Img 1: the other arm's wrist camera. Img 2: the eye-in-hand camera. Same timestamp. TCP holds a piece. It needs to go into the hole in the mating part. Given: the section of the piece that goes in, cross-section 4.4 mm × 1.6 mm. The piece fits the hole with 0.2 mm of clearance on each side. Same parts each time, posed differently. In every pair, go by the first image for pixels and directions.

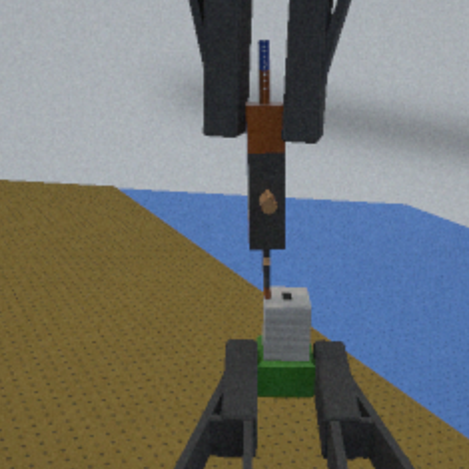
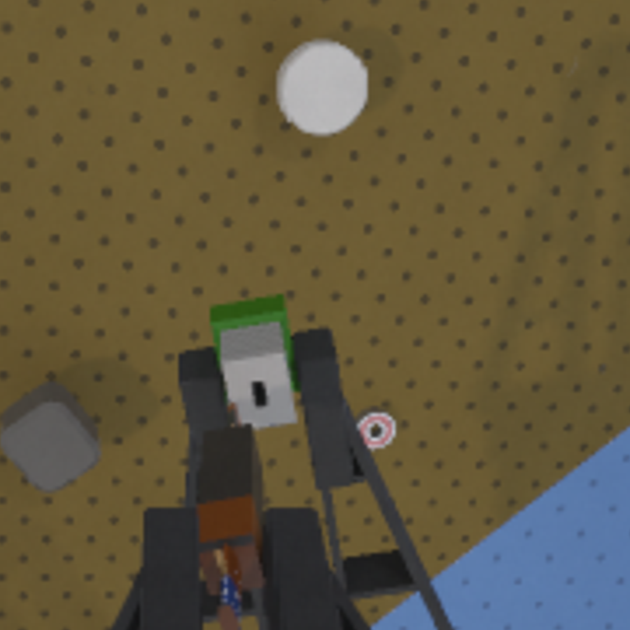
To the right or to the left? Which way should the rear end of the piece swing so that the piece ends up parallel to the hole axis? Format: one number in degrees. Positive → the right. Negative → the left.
2
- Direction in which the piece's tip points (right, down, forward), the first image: [0.02, 0.94, 0.35]

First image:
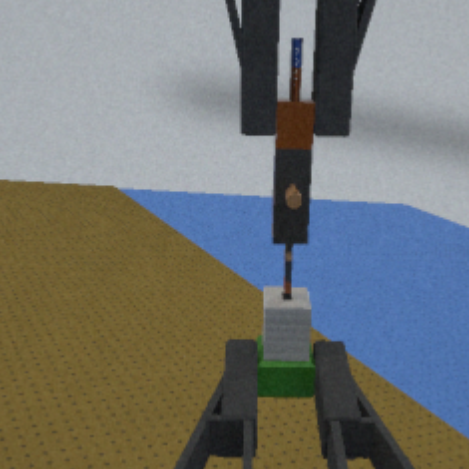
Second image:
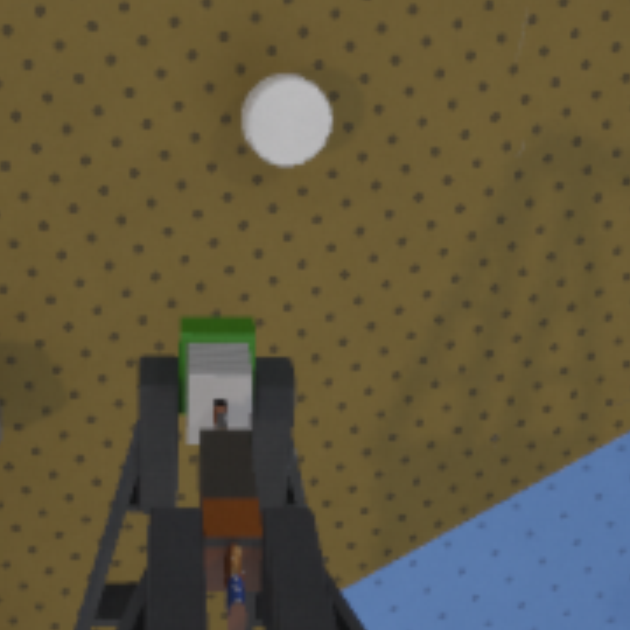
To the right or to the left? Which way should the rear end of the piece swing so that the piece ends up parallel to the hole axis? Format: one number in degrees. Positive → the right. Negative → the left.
0
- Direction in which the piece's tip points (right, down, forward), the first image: [-0.02, 0.94, 0.35]

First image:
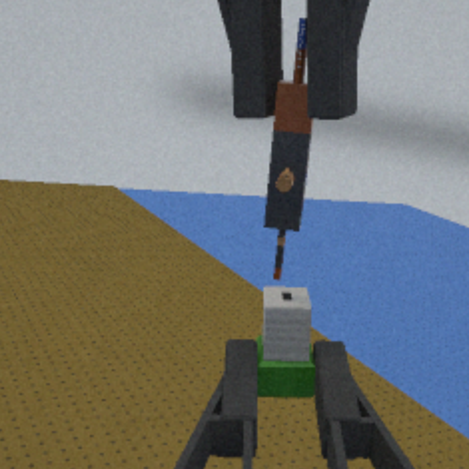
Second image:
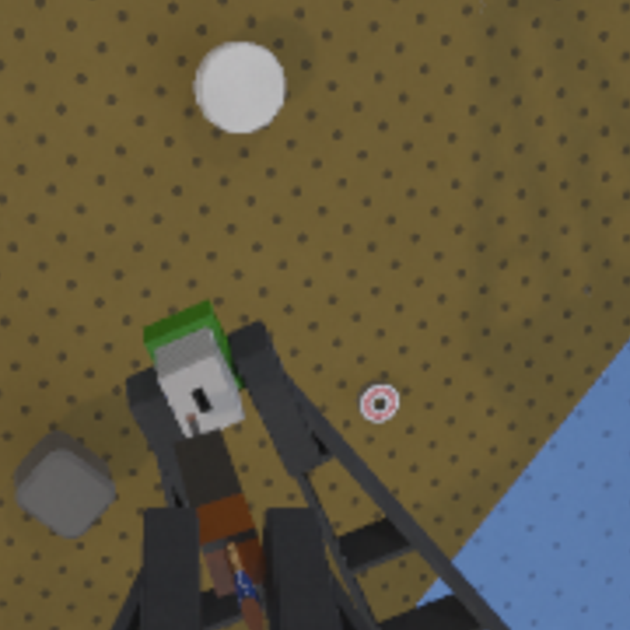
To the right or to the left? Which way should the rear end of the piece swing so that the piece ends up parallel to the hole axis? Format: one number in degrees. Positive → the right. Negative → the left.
-4
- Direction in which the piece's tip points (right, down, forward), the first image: [-0.09, 0.93, 0.36]

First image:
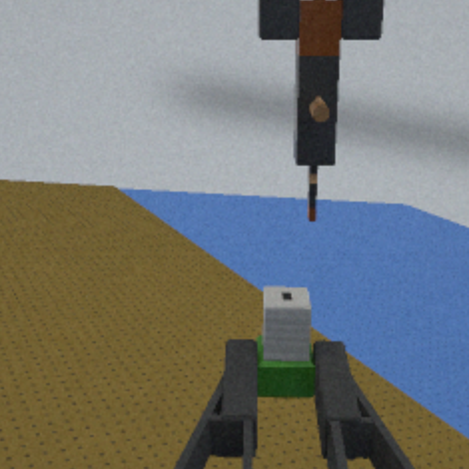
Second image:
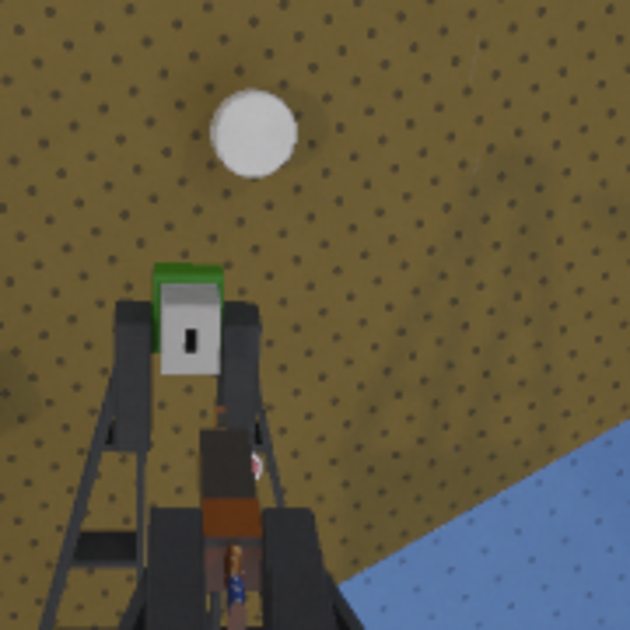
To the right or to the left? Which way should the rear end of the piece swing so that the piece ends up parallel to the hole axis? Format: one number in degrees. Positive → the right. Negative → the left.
1
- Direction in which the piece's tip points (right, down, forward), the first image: [0.00, 0.91, 0.41]

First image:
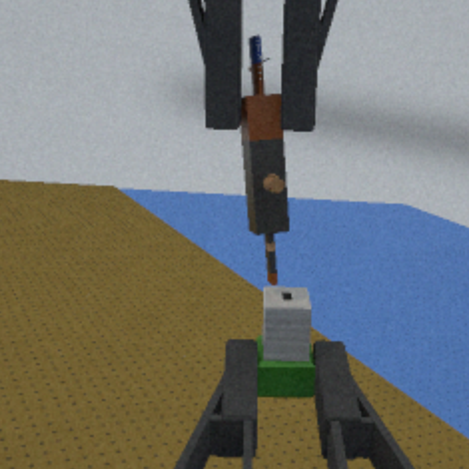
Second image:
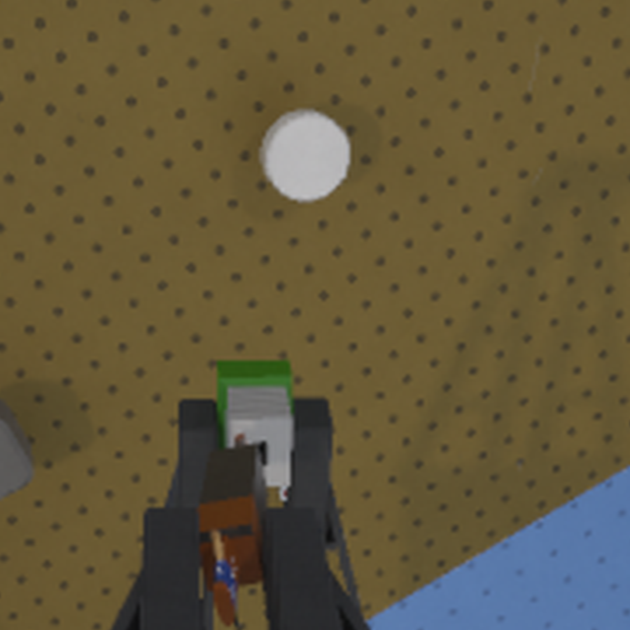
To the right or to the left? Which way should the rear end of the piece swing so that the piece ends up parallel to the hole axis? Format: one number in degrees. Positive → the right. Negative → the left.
6
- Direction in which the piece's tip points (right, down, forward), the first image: [0.08, 0.97, 0.23]

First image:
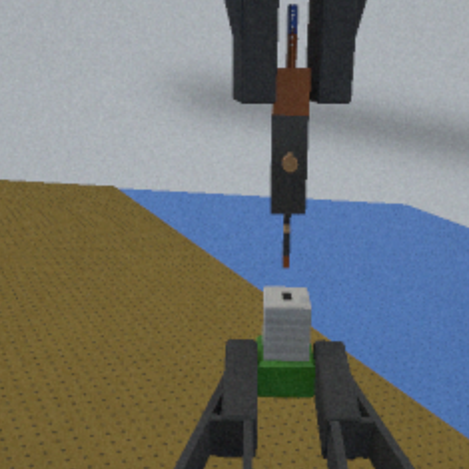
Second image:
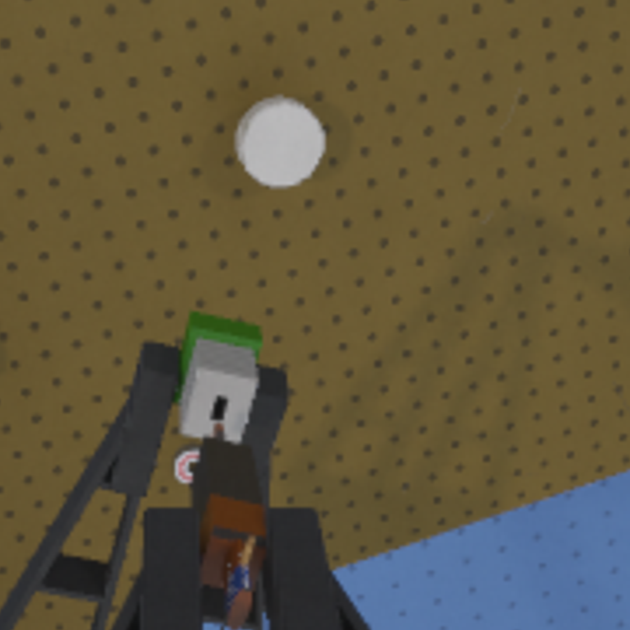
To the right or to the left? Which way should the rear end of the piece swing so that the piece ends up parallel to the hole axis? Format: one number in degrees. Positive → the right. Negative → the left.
1
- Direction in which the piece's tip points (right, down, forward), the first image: [-0.01, 0.97, 0.26]
